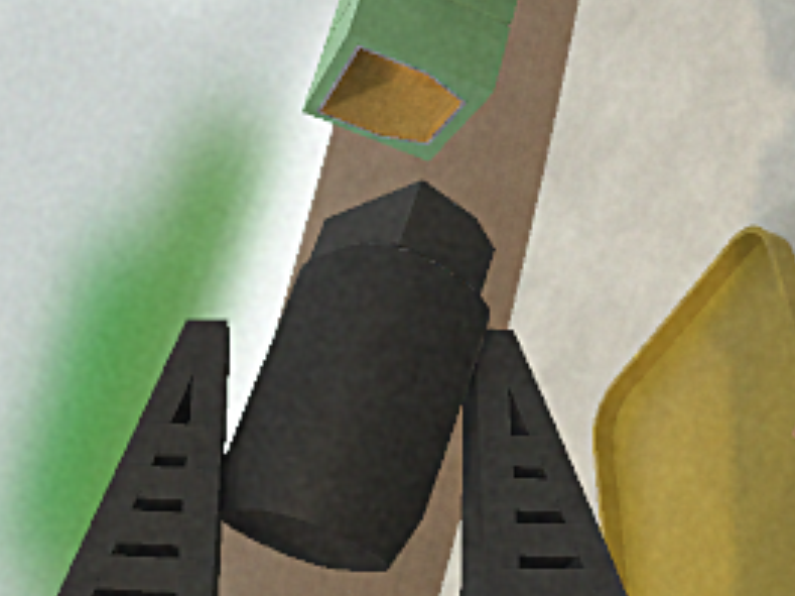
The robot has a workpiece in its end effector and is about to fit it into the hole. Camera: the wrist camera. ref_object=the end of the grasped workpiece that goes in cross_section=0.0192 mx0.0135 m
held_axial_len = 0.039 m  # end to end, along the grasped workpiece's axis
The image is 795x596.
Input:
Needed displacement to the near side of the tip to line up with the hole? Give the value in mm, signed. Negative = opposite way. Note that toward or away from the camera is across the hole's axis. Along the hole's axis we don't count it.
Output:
-4.5
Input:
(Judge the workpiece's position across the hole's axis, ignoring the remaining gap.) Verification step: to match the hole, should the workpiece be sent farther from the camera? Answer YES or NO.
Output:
YES
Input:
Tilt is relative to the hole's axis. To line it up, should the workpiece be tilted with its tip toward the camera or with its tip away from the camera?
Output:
Tilt it 5° with its tip toward the camera.
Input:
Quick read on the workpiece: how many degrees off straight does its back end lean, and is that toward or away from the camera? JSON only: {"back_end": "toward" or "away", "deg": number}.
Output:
{"back_end": "toward", "deg": 5}
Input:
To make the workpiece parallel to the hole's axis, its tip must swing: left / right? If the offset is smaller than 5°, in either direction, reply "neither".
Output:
neither
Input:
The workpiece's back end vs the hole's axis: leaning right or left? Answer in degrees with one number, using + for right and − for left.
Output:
-3
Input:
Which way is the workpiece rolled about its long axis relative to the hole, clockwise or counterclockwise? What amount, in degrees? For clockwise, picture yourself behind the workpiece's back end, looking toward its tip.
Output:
18° clockwise
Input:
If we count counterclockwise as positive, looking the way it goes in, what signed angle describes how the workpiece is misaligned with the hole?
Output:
-18°
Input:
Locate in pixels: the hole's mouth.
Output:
[391, 102]
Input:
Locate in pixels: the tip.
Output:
[416, 228]
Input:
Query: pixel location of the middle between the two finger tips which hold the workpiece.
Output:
[349, 338]
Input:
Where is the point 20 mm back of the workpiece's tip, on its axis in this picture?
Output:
[360, 383]
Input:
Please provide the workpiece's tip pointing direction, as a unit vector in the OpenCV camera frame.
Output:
[0.37, -0.88, 0.32]
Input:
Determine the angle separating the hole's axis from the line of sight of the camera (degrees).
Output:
63
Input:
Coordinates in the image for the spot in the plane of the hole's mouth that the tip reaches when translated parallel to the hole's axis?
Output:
[452, 102]
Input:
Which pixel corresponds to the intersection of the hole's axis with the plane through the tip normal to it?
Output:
[354, 224]
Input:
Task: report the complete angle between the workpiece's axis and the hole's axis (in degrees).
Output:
6
